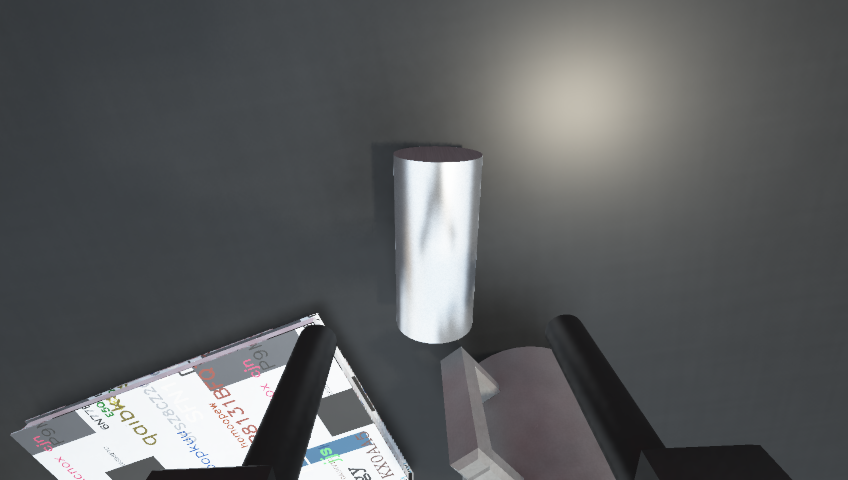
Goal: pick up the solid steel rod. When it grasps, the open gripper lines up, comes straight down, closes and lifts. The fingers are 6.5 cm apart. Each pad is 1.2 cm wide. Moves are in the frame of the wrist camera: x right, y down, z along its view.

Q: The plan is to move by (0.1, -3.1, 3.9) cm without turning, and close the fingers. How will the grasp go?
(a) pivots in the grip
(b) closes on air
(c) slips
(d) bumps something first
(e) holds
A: e
